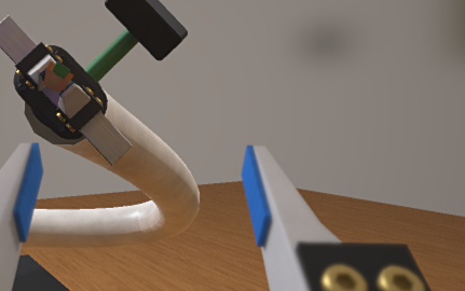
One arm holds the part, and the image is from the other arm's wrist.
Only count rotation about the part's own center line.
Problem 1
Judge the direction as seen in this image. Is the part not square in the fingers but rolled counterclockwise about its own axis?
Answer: Yes

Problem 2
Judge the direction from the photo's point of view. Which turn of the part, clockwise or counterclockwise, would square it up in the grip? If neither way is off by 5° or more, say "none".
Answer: Clockwise

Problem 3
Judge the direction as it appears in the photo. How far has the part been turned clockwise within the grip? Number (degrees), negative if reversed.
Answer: -15.7
